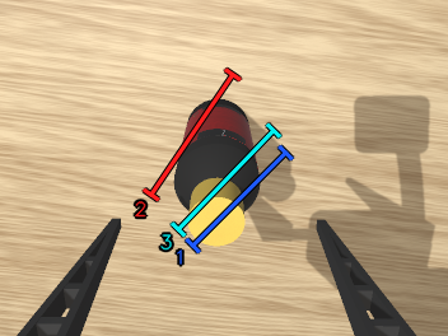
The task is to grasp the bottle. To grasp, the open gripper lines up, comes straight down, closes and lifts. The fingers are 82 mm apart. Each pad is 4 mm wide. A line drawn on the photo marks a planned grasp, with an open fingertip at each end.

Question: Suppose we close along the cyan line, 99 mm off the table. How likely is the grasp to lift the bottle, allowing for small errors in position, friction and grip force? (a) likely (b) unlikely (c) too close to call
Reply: a
